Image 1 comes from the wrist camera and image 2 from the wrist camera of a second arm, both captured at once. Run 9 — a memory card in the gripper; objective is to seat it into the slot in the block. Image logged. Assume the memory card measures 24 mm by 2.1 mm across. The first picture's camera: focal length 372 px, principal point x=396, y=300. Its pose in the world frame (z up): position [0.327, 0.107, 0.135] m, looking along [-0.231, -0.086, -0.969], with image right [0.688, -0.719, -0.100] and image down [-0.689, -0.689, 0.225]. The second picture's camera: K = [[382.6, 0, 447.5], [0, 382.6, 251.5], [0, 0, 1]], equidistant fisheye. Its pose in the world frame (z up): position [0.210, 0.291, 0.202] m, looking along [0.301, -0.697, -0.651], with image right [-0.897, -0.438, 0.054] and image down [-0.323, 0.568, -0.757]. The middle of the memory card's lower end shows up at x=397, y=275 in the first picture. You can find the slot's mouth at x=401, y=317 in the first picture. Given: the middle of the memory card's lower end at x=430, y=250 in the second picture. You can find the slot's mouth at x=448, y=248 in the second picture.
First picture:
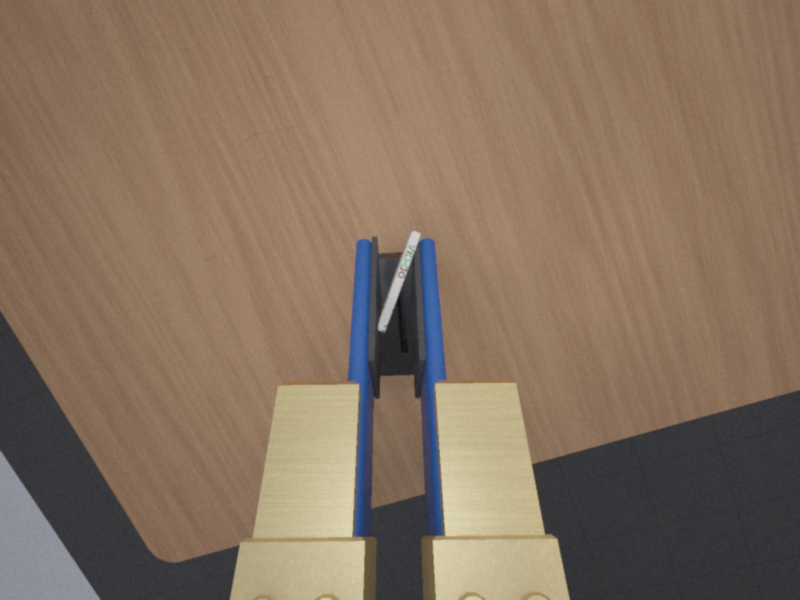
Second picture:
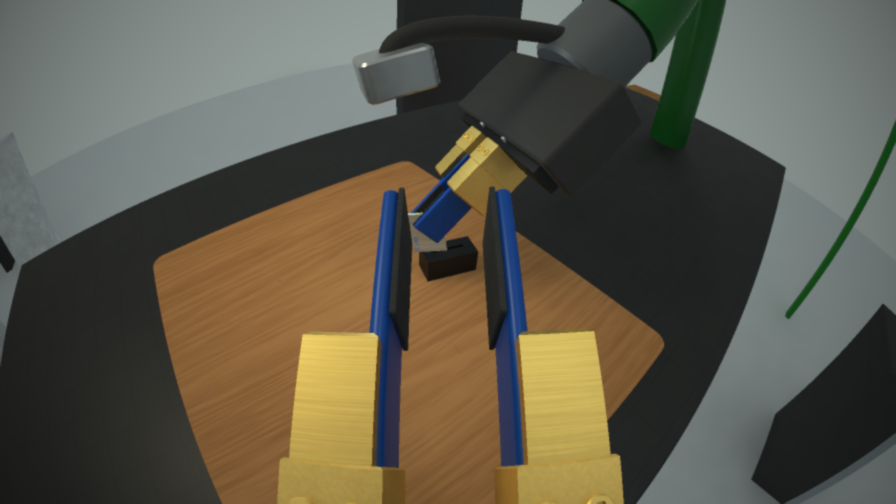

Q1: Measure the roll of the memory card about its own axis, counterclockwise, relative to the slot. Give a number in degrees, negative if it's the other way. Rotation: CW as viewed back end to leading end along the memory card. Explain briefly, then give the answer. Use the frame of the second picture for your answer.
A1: Across its leading end, its midline runs from x=414, y=251 to x=446, y=249
Matched to the slot, that would run from x=414, y=255 to x=445, y=245
So it's rolled about 24° clockwise
=> -24
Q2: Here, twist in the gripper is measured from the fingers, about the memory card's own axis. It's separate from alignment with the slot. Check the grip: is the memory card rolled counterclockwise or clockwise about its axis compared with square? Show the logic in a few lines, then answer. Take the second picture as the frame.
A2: Across its leading end, its midline runs from x=414, y=251 to x=446, y=249
Square in the fingers, that would run from x=414, y=254 to x=445, y=246
So it's rolled about 21° clockwise
=> clockwise
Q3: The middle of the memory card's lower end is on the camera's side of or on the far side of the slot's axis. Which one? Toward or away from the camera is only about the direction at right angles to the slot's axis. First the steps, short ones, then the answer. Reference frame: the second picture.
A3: The second picture: leading end at x=430, y=250, slot at x=448, y=248
The first picture: leading end at x=397, y=275, slot at x=401, y=317
Let g be the gap along the axis, d the offset away from the second picture's camera, and s the offset to the right in the second picture
s ≈ -12.9 mm
In the second picture it looks -2.4 mm out along the axis: 0.76 g + 0.64 d + 0.02 s = -2.4
In the first picture it looks -5.2 mm across the axis (right is positive): 1.0 d - 0.03 s = -5.2
Solving: g = 1.9 mm, d = -5.6 mm
=> camera's side
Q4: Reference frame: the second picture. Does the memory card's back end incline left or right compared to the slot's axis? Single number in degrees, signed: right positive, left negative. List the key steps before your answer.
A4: Leading end at x=430, y=250
10 mm back along its center line: x=428, y=239
If it were straight, that would be at x=430, y=239
The difference has a component of 2.0 px left
At about 1.4 px/mm, that's 2.0 / 1.4 = 1.4 mm
Its back end leans asin(1.4 / 10) = 8° that way, so its leading end points right
=> -8
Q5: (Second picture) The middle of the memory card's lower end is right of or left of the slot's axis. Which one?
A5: left
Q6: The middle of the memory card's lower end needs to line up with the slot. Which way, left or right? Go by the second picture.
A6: right
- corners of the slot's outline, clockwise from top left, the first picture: x=395, y=281, x=402, y=280, x=408, y=352, x=400, y=353
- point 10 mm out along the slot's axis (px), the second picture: x=448, y=238
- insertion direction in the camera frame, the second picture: [-0.05, 0.76, 0.65]
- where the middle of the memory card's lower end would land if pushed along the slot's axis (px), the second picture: x=430, y=252
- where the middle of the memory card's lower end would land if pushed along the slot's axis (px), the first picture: x=398, y=274
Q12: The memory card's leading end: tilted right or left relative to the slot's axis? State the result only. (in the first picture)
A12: left
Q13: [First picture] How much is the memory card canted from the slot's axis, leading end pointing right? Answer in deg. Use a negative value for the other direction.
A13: -6
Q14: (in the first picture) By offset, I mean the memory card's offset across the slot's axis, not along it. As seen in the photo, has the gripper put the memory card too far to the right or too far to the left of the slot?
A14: It has put it too far to the left.
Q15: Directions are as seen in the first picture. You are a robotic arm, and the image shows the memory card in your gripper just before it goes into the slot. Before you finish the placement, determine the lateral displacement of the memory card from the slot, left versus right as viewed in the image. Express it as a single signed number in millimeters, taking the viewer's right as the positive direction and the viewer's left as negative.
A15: -1.2 mm
